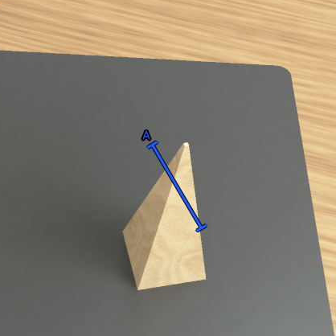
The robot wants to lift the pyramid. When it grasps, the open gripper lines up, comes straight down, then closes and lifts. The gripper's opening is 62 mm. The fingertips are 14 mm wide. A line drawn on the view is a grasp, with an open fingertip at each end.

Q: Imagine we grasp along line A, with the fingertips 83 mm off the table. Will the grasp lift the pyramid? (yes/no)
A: yes
